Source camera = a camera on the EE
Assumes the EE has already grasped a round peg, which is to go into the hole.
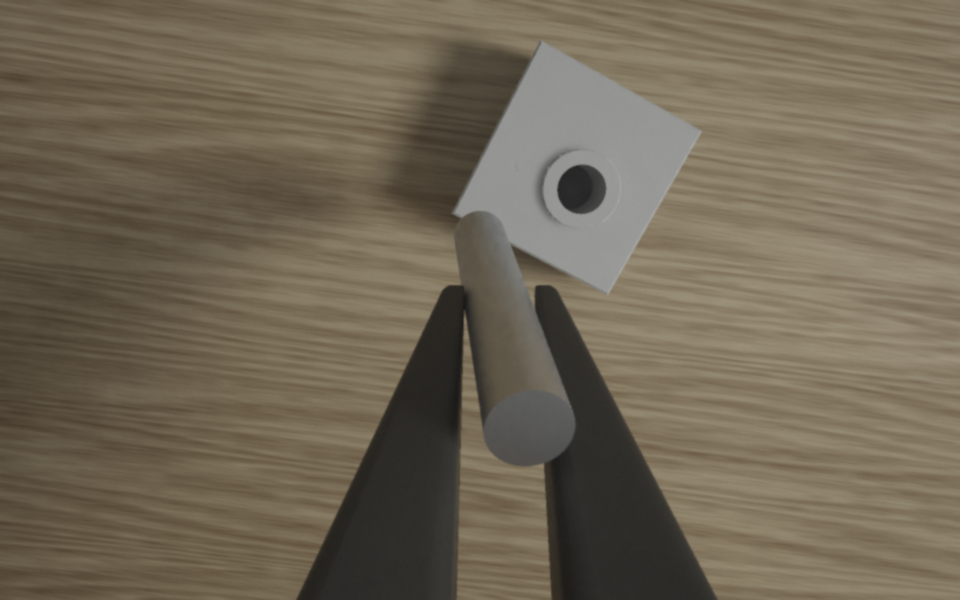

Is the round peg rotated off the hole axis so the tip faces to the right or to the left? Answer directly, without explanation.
Left

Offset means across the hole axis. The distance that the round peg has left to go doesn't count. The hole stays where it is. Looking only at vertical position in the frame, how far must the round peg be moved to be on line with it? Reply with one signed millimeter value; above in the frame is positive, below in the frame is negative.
+12.0 mm

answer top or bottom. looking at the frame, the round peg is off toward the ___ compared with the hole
bottom

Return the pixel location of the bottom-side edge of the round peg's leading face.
(479, 259)

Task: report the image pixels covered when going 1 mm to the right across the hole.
3.3

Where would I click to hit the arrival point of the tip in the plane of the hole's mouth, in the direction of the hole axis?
(480, 228)

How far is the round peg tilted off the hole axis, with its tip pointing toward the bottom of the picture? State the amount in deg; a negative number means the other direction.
-14

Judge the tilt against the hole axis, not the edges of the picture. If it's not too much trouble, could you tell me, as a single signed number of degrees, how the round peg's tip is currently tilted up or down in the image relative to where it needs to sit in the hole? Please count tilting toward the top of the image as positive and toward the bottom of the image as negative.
+14°

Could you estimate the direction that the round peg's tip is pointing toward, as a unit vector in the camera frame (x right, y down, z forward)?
[-0.10, -0.42, 0.90]

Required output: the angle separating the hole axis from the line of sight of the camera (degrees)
9

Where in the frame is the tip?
(479, 235)

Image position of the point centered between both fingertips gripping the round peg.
(499, 291)

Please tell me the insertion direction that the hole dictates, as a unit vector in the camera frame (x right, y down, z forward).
[0.00, -0.20, 0.98]

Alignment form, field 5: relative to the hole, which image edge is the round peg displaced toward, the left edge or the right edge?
Left edge

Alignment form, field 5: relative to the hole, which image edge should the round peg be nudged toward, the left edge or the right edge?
Right edge

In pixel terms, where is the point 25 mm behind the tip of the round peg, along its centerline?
(488, 269)

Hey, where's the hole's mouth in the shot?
(581, 189)

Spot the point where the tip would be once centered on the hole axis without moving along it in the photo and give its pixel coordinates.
(592, 191)

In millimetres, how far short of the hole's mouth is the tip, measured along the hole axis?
Hard to tell when looking along the axis: roughly 7 to 28 mm. A look from the side would help.
